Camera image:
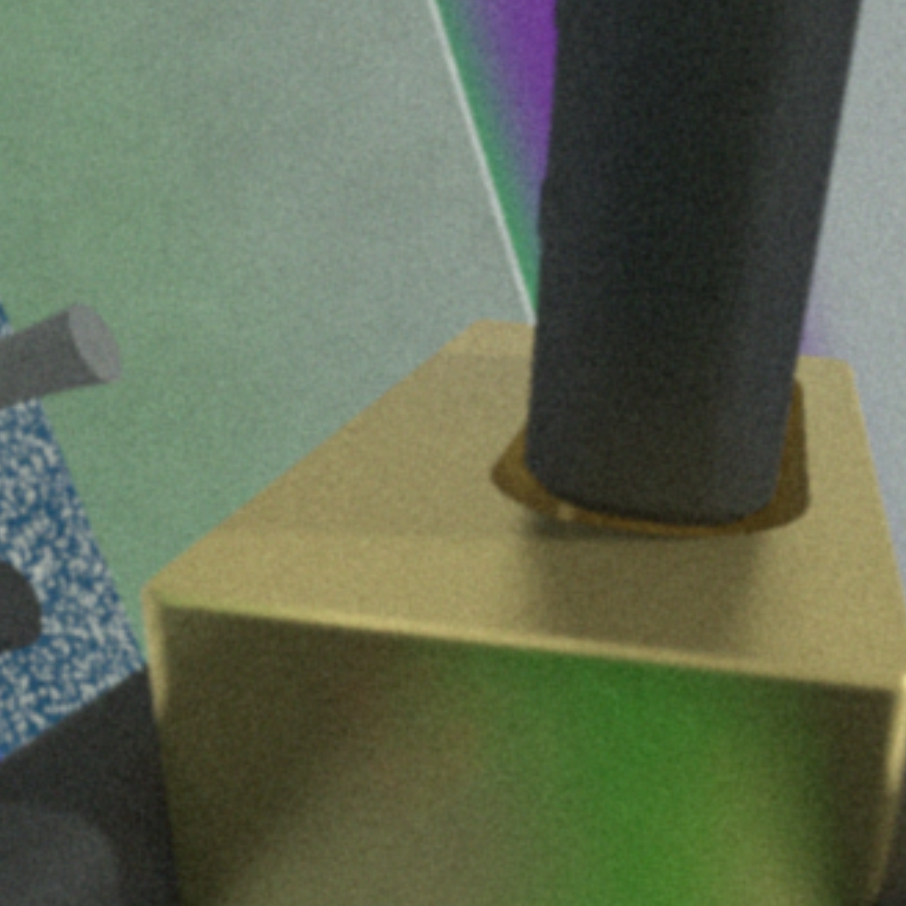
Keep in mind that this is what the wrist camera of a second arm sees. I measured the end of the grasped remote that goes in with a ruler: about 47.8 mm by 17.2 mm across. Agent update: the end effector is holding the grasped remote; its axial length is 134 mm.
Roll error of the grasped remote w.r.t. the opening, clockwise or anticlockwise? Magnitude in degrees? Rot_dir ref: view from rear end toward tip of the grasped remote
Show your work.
Across its tip, its midline runs from (582, 414) to (755, 441)
Matched to the opening, that would run from (582, 414) to (755, 441)
So it's rolled about 0°
Final answer: 0°
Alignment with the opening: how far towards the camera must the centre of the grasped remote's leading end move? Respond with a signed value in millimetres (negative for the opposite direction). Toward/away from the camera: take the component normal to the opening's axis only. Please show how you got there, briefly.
Tip at (669, 427), opening at (671, 420)
Gap along the axis ≈ 0.5 mm
Pushed straight in, it lands at (668, 433)
Its miss has a component of 13.7 px nearer to the camera
Scale that way ≈ 3.33 px/mm
Offset = 13.7 / 3.33 = 4.1 mm
Final answer: -4.1
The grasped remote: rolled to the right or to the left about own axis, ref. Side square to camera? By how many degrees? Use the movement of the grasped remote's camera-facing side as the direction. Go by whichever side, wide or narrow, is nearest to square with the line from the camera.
3° left
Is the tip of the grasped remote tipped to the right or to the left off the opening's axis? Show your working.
Tip at (669, 427)
20 mm back along its center line: (703, 165)
If it were straight, that would be at (692, 164)
The difference has a component of 11.8 px to the right
At about 13.53 px/mm, that's 11.8 / 13.53 = 0.9 mm
Its rear end leans asin(0.9 / 20) = 3° that way, so its tip points to the left
Final answer: Left
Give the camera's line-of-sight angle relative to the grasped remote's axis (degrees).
74
